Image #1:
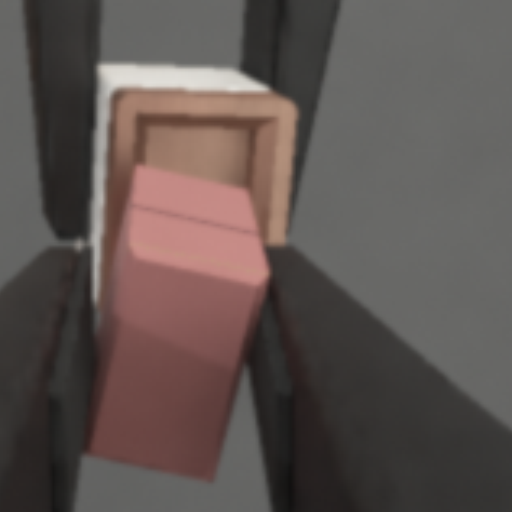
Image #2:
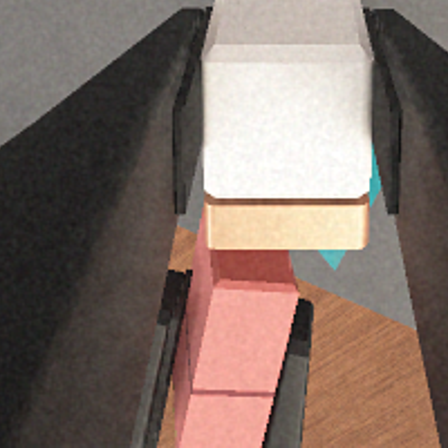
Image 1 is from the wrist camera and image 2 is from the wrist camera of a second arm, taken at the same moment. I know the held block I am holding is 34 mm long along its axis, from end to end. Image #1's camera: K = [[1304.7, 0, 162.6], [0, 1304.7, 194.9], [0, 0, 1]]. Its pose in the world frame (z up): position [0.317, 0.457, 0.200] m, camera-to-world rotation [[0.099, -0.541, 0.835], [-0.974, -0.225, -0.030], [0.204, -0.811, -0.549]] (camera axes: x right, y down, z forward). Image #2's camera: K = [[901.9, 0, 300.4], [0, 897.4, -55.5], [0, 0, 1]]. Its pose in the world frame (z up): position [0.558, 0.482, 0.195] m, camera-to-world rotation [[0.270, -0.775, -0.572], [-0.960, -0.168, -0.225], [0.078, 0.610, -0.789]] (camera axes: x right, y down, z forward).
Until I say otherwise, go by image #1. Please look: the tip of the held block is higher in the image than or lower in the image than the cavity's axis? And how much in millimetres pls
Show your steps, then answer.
Leading end at (170, 260), cavity at (200, 218)
Gap along the axis ≈ 10.6 mm
Pushed straight in, it lands at (153, 237)
Its miss has a component of 16.6 px toward the bottom of the picture
Scale that way ≈ 7.86 px/mm
Offset = 16.6 / 7.86 = 2.1 mm
Answer: 2.1 mm lower
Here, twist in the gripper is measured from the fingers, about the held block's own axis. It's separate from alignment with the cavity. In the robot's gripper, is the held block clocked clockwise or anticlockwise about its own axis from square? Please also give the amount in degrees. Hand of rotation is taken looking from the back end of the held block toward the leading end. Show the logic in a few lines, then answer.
Across its leading end, its midline runs from (124, 250) to (217, 271)
Square in the fingers, that would run from (122, 261) to (218, 260)
So it's rolled about 14° clockwise
Answer: 14° clockwise
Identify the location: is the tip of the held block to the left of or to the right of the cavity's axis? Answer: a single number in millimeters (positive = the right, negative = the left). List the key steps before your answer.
Leading end at (170, 260), cavity at (200, 218)
Gap along the axis ≈ 10.6 mm
Pushed straight in, it lands at (153, 237)
Its miss has a component of 47.2 px to the left
Scale that way ≈ 7.96 px/mm
Offset = 47.2 / 7.96 = 5.9 mm
Answer: -5.9
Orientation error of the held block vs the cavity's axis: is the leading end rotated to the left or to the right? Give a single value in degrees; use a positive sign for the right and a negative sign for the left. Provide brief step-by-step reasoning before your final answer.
Leading end at (170, 260)
30 mm back along its center line: (172, 353)
If it were straight, that would be at (235, 349)
The difference has a component of 62.3 px to the left
At about 10.51 px/mm, that's 62.3 / 10.51 = 5.9 mm
Its back end leans asin(5.9 / 30) = 11° that way, so its leading end points to the right
Answer: 11
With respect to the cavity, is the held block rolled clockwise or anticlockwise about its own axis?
Clockwise
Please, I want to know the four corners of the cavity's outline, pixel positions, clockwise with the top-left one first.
(150, 129), (261, 132), (247, 302), (139, 302)
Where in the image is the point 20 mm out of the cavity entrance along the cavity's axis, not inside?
(241, 263)
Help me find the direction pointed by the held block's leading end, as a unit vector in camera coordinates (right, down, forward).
[0.00, -0.24, 0.97]
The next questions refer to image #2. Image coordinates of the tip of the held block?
(249, 242)
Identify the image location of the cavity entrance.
(286, 190)
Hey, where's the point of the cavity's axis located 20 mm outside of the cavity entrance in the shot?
(286, 303)
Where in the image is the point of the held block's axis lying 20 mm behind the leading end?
(226, 345)
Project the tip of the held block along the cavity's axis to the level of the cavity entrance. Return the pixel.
(249, 181)
